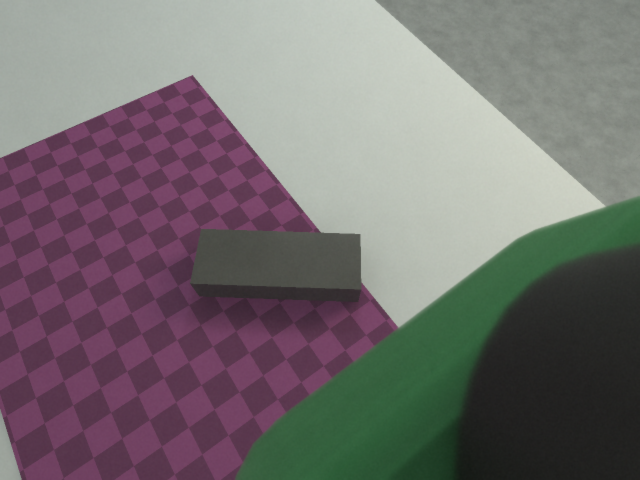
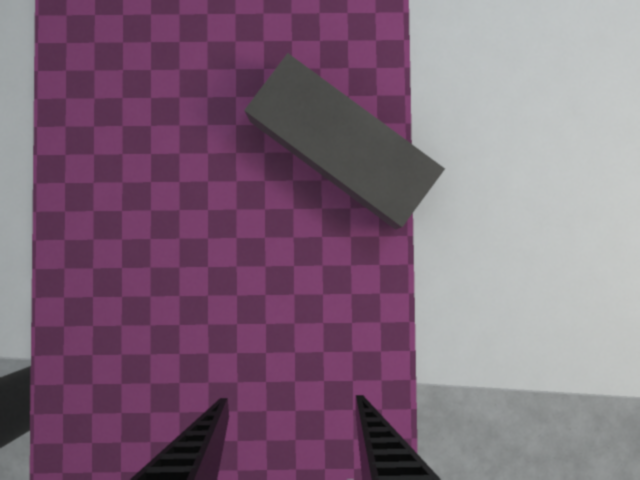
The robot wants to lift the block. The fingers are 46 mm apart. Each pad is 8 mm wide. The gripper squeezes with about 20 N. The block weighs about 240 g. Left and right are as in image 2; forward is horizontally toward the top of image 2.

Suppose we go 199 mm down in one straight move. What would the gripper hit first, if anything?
Nothing
